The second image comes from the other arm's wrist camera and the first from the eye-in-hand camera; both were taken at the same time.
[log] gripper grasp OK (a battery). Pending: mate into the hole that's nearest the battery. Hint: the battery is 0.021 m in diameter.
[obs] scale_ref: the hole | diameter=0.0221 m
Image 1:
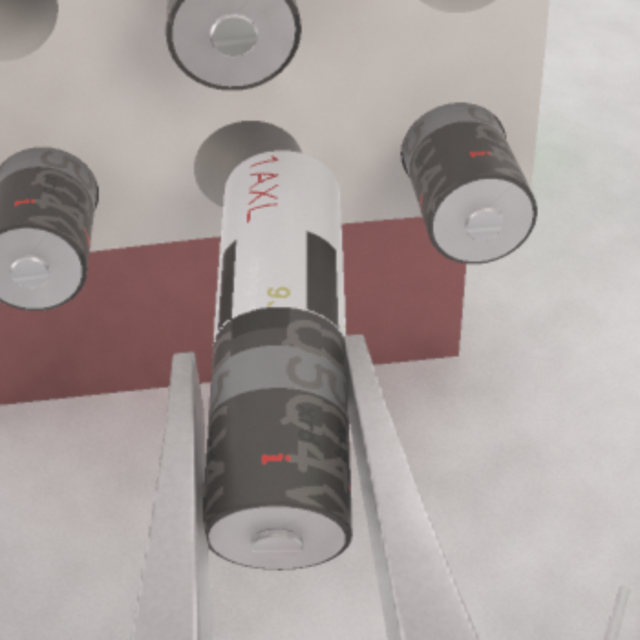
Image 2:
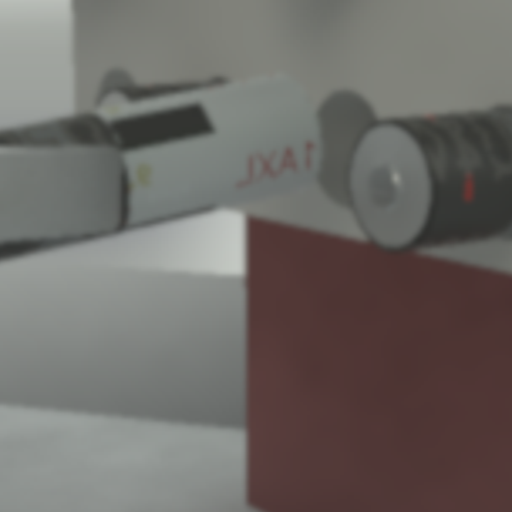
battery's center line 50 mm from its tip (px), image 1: (278, 420)
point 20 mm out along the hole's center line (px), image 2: (257, 157)
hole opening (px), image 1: (249, 167)
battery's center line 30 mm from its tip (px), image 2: (137, 166)
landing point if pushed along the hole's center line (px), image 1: (275, 145)
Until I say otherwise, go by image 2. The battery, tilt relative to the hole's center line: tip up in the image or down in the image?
up
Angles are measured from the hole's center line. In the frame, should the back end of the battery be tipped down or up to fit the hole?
up
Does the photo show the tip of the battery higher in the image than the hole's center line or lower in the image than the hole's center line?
higher
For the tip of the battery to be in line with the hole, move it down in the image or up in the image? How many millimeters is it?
down, 3.9 mm
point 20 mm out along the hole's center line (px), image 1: (255, 227)
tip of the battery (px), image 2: (291, 132)
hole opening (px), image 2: (346, 149)
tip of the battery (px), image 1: (282, 193)
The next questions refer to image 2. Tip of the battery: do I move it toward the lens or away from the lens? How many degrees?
Away from the lens, 7°
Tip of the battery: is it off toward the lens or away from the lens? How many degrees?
Toward the lens, 7°
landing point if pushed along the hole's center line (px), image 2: (365, 126)
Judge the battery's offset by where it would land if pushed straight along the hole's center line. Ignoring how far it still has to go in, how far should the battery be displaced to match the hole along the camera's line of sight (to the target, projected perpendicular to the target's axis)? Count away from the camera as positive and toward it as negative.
+6.2 mm
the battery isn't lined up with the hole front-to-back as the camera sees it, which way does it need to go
back, away from the camera
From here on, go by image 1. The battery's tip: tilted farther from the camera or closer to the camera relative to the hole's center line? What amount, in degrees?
closer, 7°
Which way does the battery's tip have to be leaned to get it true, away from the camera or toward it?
Away
